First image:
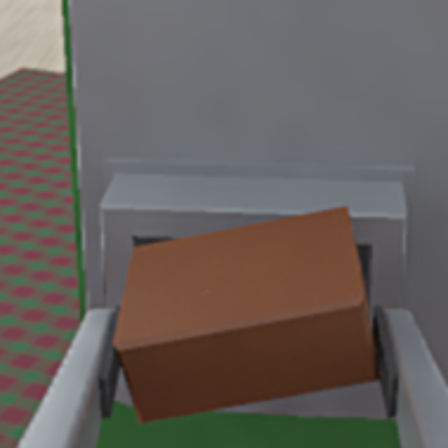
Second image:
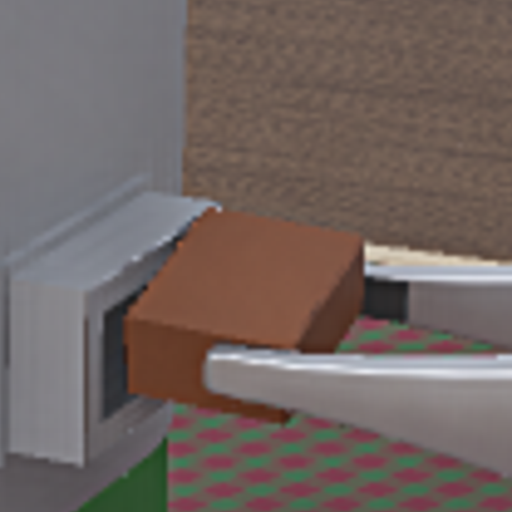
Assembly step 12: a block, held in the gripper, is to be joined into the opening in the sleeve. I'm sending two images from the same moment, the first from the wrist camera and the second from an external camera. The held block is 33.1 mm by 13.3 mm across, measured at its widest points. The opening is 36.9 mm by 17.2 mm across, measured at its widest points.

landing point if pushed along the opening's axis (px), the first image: (249, 257)

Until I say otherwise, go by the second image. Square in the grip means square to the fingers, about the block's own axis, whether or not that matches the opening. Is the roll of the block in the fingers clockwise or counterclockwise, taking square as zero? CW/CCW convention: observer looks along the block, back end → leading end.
counterclockwise

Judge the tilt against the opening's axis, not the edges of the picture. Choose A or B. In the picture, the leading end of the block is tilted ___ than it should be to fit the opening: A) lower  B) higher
B
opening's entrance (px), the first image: (251, 289)

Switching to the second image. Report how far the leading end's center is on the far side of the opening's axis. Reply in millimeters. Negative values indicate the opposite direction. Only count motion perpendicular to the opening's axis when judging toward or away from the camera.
-2.3

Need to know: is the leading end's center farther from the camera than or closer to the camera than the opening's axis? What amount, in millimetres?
closer, 2.3 mm
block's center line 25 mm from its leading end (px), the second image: (322, 329)
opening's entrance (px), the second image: (155, 331)
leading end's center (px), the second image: (163, 297)
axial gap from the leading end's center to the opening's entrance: 1.4 mm

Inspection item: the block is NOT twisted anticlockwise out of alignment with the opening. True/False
False

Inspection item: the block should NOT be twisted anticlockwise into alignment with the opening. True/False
True
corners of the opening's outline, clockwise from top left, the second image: (102, 313), (207, 242), (205, 347), (101, 423)
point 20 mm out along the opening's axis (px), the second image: (278, 351)

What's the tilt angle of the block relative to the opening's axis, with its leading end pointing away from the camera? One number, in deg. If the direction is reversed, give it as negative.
-5

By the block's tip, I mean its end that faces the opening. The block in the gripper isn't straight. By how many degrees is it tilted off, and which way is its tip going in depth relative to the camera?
5°, tip toward the camera
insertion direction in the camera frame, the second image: [-0.86, -0.19, 0.48]
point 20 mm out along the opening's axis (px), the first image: (241, 360)
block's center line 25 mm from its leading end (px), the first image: (248, 361)
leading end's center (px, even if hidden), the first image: (248, 261)
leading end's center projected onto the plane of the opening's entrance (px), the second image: (155, 296)

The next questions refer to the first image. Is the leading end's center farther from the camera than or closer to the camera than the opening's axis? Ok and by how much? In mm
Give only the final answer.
closer, 5.6 mm

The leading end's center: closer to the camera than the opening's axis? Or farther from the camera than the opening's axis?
closer
